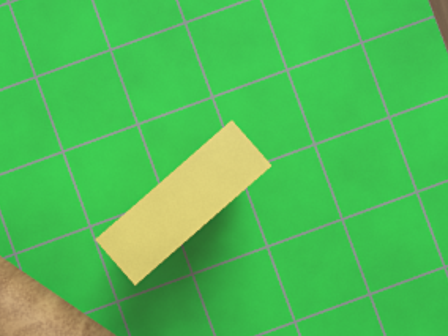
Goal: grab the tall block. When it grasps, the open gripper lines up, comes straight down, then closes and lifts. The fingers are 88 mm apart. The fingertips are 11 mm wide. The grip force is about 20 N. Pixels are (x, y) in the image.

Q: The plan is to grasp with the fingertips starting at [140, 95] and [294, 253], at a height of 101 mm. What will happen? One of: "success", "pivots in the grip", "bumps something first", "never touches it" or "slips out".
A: success
